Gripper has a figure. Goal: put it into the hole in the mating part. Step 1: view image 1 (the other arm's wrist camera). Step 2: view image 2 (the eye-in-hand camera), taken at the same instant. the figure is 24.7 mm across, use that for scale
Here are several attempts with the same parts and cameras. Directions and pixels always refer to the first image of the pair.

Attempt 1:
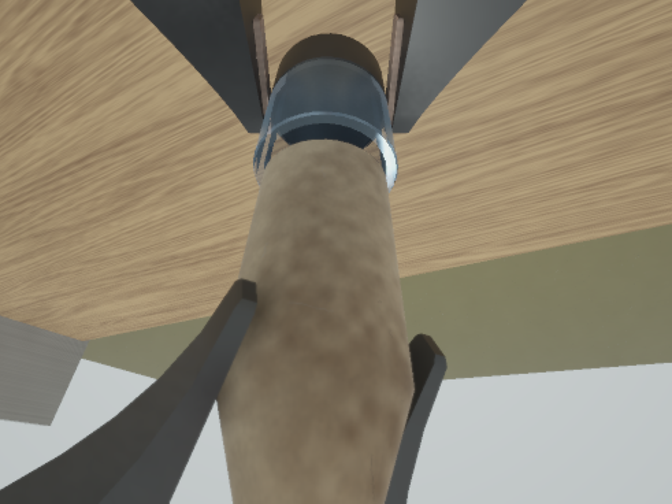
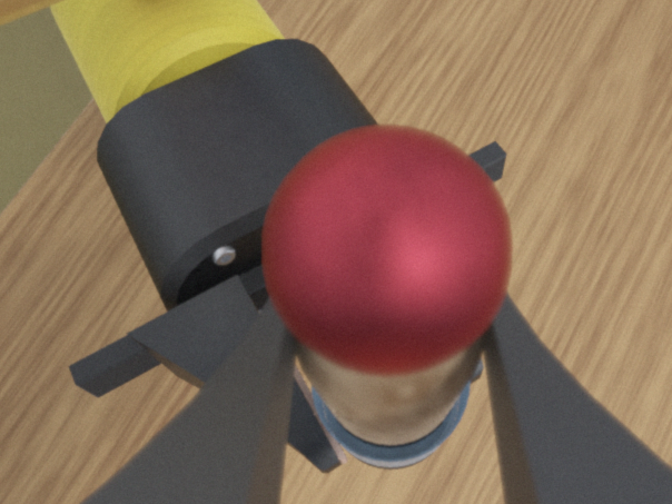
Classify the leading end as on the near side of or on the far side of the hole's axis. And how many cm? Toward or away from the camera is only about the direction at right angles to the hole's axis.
0.00 cm
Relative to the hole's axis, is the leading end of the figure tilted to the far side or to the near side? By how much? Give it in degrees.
0°
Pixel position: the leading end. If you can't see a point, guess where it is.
(324, 187)
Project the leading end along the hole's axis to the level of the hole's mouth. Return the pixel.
(325, 174)

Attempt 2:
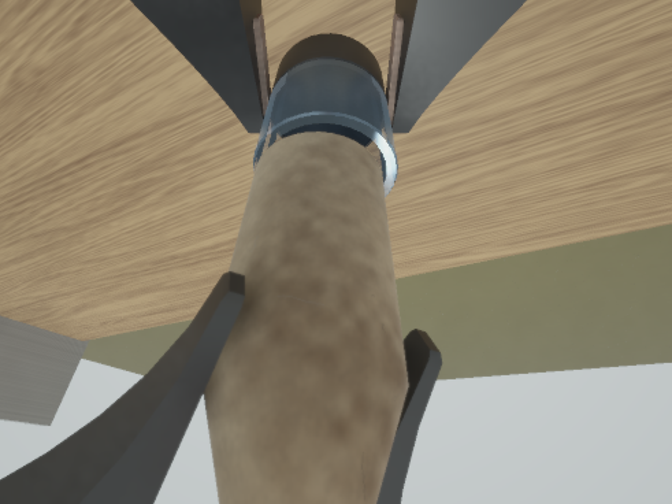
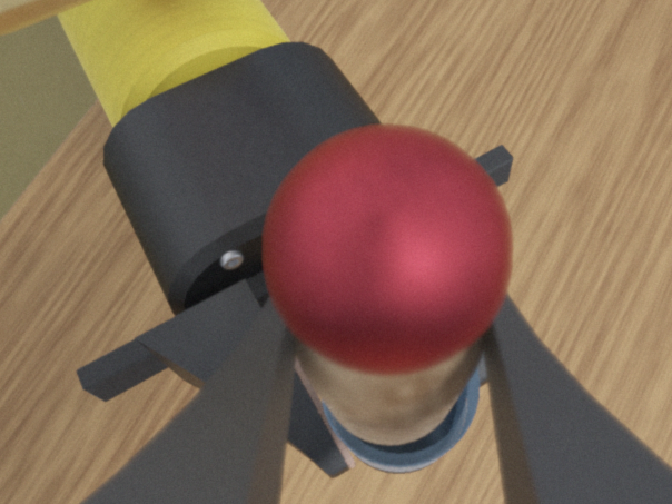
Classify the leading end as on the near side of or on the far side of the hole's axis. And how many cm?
0.17 cm to the near side
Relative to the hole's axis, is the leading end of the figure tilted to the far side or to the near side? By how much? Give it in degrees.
0°
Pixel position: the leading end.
(318, 181)
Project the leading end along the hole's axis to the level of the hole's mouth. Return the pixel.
(319, 167)
